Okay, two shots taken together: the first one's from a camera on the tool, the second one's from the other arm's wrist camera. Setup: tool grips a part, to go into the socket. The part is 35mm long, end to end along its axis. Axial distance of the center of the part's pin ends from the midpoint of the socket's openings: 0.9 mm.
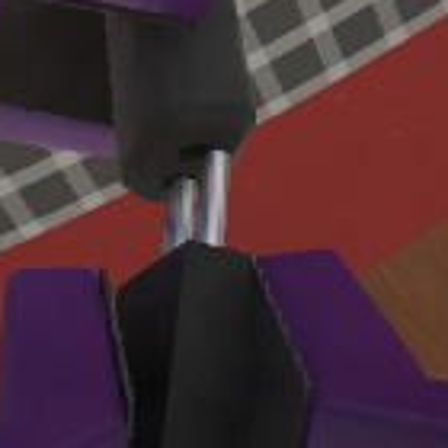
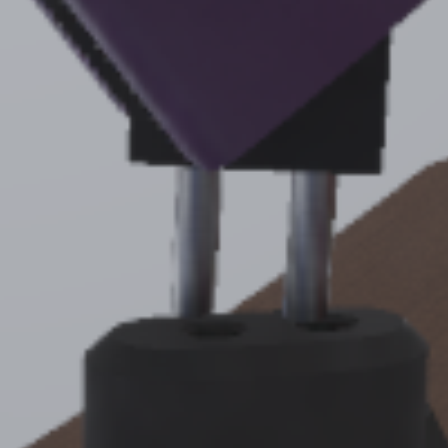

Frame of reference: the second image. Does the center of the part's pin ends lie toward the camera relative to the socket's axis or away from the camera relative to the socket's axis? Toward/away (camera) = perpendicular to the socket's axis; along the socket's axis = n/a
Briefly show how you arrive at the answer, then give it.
The second image: leading end at (248, 311), socket at (270, 326)
The first image: leading end at (199, 170), socket at (187, 169)
Let g be the gap along the axis, d the offset away from the second image's camera, and s the offset to the right in the second image
s ≈ -1.6 mm
In the second image it looks 1.1 mm out along the axis: 0.97 g + 0.26 d = 1.1
In the first image it looks 1.3 mm across the axis (right is positive): 0.9 d - 0.44 s = 1.3
Solving: g = 1.0 mm, d = 0.7 mm
=> Away
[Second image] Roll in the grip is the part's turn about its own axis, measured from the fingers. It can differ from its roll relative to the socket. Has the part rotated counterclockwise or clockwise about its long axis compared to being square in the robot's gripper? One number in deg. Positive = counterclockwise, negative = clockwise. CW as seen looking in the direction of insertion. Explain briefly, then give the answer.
Across its leading end, its midline runs from (171, 306) to (325, 315)
Square in the fingers, that would run from (172, 316) to (322, 305)
So it's rolled about 18° clockwise
=> -18
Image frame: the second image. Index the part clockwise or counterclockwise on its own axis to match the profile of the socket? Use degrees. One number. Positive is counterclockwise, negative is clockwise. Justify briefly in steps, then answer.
Across its leading end, its midline runs from (171, 306) to (325, 315)
Matched to the socket, that would run from (171, 314) to (324, 307)
So it's rolled about 14° clockwise
=> 14
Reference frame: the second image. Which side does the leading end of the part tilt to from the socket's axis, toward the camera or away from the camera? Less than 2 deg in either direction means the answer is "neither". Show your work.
If it were straight, the part would be seen about 76° from end-on
It's seen about 65° from end-on
Its tail end leans 76 - 65 = 11° toward the camera, so its leading end points away from the camera
=> Away
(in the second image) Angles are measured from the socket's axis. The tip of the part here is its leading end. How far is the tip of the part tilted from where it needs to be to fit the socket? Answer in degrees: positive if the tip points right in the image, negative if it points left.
-3°
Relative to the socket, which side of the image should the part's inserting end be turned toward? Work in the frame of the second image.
Right
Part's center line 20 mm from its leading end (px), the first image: (181, 335)
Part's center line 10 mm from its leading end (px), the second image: (256, 183)
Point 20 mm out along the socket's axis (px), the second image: (272, 51)
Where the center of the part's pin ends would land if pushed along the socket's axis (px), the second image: (248, 324)
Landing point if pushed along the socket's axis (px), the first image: (198, 163)
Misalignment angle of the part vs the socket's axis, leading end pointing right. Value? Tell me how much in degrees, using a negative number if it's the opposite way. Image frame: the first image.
11
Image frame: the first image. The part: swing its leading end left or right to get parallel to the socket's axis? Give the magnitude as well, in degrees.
11 deg left
